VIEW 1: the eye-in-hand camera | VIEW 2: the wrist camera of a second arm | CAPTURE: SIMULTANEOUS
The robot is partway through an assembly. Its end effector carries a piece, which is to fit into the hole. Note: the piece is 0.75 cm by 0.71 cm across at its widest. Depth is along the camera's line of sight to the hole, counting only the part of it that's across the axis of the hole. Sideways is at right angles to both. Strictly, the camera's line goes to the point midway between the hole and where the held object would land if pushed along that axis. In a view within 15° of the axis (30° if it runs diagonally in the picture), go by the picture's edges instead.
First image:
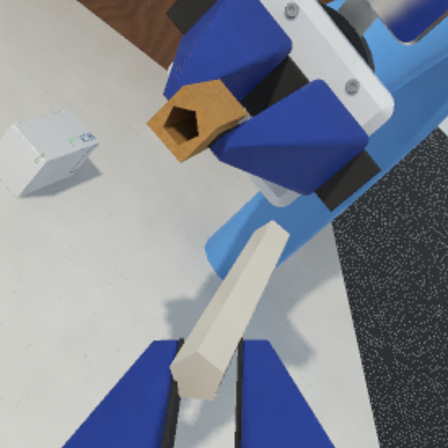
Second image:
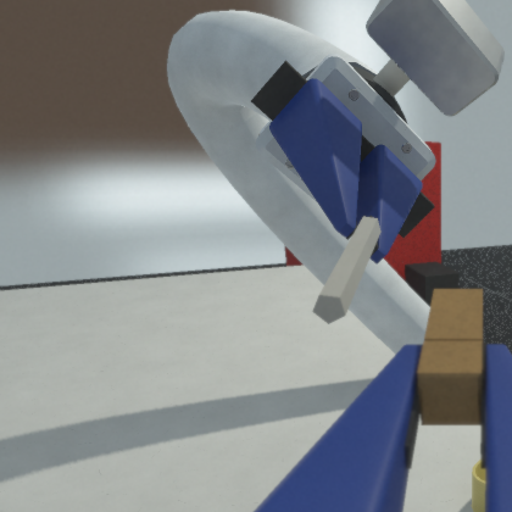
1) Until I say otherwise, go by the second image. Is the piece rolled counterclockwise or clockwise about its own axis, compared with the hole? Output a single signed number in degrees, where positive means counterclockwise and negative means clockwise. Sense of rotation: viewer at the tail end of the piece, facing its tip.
-27
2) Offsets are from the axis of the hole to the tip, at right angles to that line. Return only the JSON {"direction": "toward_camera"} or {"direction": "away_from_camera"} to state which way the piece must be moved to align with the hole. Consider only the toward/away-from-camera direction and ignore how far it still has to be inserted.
{"direction": "toward_camera"}
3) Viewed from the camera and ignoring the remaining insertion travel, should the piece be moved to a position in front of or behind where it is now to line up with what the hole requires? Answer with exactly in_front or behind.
in_front
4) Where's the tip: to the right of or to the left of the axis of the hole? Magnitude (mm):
28 mm left
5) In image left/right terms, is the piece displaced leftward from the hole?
Yes
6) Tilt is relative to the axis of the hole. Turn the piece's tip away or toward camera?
away
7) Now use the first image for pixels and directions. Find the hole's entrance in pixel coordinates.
[181, 125]
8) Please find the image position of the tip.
[271, 238]
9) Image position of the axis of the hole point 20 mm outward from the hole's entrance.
[153, 135]
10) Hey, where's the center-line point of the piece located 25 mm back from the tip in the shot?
[250, 277]
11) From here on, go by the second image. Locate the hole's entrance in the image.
[459, 311]
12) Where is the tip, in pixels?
[329, 308]
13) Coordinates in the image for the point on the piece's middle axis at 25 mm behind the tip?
[348, 270]
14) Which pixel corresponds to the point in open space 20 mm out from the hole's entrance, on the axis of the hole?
[462, 276]
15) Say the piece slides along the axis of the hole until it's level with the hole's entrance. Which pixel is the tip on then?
[326, 313]
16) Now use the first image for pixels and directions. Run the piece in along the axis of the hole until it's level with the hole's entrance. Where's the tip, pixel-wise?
[273, 235]
